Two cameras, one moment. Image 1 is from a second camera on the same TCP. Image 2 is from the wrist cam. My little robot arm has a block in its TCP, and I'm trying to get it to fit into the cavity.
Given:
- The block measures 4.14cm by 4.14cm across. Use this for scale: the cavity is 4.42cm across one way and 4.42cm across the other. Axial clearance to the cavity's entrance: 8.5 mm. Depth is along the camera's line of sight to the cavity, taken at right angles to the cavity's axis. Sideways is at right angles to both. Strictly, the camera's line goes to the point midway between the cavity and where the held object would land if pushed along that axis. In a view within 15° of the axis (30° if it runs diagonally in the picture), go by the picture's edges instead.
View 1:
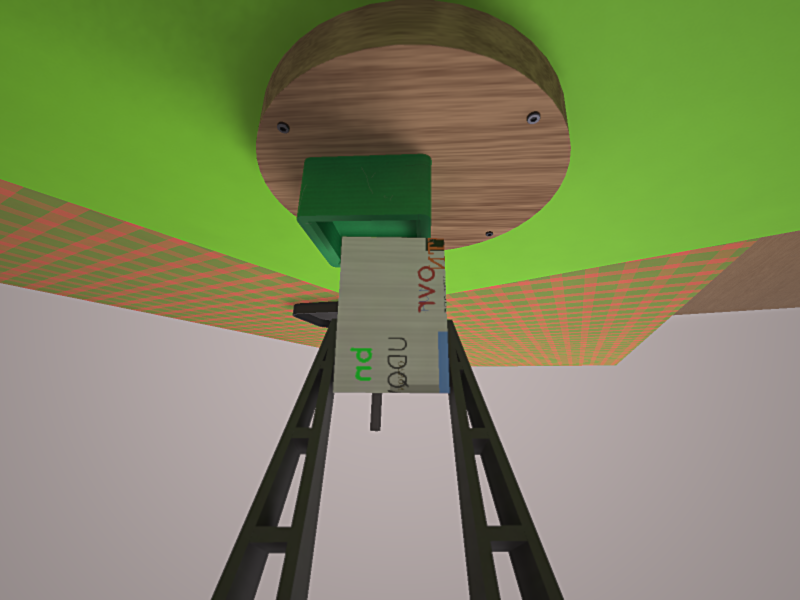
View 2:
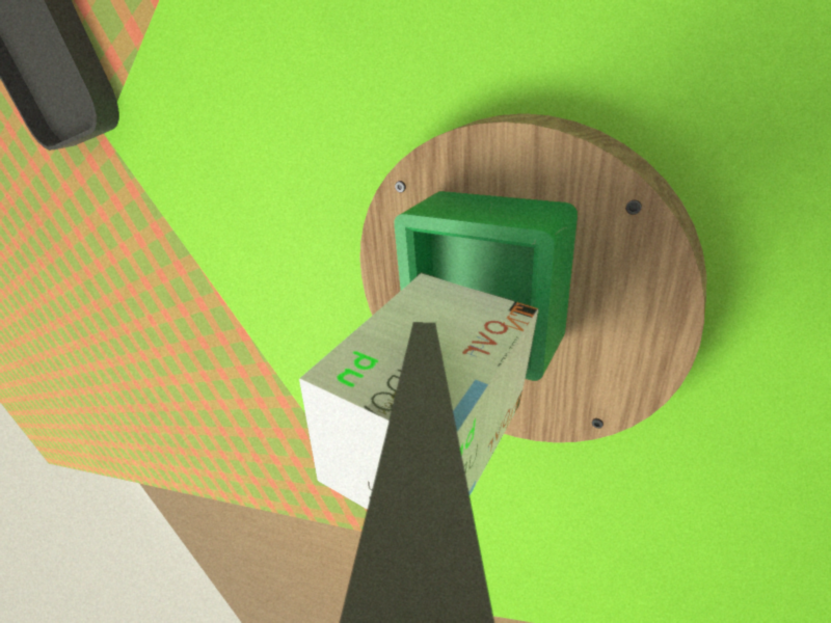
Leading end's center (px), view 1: (393, 257)
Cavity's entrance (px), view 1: (372, 245)
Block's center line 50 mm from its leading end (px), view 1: (391, 366)
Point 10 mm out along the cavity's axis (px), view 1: (371, 264)
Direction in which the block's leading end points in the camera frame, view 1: [0.01, -0.96, 0.27]
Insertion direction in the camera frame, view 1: [0.03, -0.96, 0.28]
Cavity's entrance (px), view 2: (468, 298)
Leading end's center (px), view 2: (471, 340)
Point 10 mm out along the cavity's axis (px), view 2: (455, 311)
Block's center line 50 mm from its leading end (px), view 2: (394, 437)
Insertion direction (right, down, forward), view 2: [0.50, -0.46, 0.73]
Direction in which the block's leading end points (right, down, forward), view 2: [0.51, -0.48, 0.71]
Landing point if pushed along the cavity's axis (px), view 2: (481, 328)
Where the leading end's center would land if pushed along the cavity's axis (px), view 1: (393, 241)
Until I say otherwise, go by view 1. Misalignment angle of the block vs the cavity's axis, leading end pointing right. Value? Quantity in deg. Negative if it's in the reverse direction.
-2
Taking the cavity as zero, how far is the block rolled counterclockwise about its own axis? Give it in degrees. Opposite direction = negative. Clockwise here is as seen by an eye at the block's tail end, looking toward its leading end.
-6
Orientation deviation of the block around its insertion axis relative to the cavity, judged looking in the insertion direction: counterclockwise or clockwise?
clockwise
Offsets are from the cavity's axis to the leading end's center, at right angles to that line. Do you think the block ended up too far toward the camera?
Yes
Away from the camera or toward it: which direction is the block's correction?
Away from the camera.
